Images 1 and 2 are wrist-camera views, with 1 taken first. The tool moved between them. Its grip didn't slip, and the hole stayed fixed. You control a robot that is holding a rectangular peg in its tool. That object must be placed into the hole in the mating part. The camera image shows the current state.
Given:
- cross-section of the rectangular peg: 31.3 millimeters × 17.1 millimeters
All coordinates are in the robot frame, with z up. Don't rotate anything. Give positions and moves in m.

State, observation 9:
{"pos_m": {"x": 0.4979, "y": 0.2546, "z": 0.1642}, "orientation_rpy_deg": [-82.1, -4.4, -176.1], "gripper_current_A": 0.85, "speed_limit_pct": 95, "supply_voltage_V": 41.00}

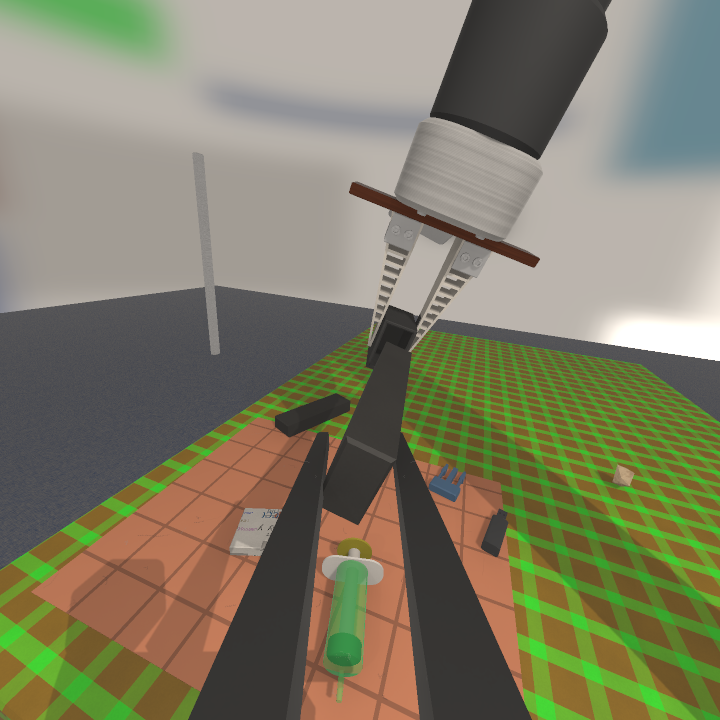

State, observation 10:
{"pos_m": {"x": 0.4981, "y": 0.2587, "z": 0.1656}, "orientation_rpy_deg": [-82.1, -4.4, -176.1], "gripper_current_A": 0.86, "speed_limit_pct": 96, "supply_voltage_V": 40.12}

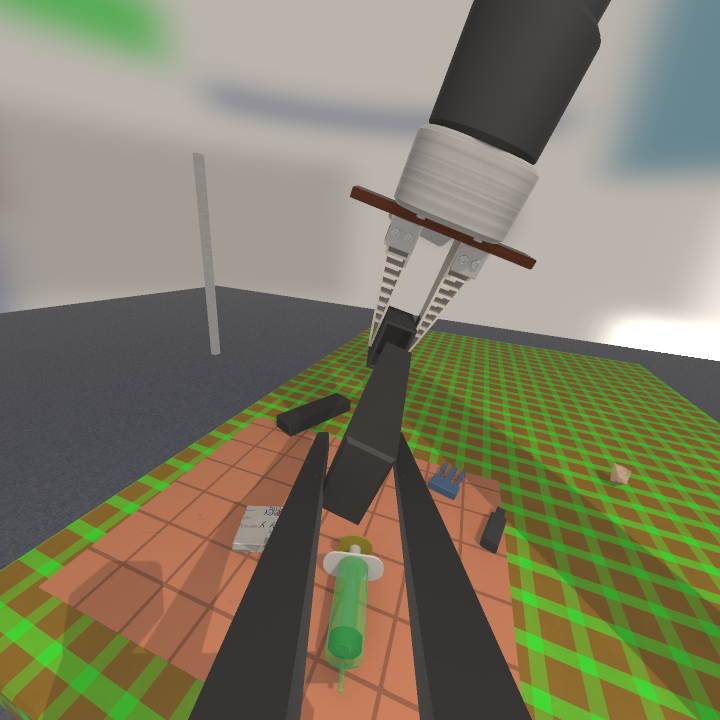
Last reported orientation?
[-82.1, -4.4, -176.1]
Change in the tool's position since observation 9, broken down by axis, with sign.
{"x": 0.0002, "y": 0.0041, "z": 0.0014}
